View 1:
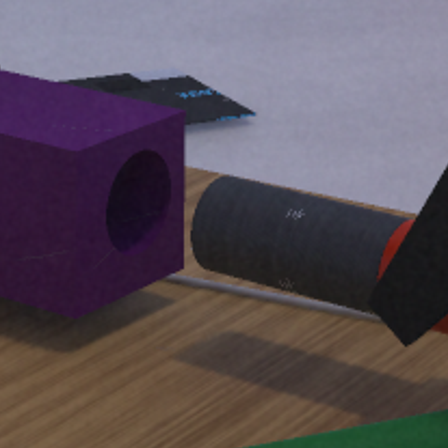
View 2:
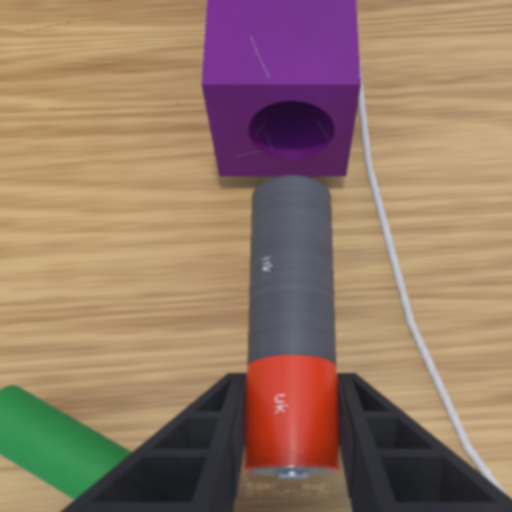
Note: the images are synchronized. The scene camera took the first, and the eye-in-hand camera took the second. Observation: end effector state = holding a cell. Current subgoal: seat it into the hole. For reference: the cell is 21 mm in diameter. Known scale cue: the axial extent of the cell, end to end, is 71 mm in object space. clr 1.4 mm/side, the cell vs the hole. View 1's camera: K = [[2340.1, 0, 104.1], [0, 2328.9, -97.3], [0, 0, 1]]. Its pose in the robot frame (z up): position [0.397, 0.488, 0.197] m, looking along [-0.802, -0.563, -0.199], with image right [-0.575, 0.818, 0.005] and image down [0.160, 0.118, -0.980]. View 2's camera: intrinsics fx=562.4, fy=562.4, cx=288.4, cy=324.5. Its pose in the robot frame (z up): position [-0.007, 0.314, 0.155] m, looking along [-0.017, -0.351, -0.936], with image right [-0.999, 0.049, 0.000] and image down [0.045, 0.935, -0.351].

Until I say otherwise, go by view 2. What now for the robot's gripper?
It's lined up and straight, so slide it straight in.
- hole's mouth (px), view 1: [139, 202]
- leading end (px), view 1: [217, 222]
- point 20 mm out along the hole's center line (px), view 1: [212, 221]
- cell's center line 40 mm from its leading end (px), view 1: [376, 262]
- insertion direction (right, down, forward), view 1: [-0.79, -0.13, 0.60]
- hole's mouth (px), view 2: [291, 132]
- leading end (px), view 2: [291, 198]
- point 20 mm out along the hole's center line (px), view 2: [291, 193]
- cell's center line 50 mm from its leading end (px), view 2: [291, 383]
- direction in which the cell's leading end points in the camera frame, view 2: [0.00, -0.94, 0.35]
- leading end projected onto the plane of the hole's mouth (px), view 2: [291, 132]
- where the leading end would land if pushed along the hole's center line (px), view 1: [139, 202]
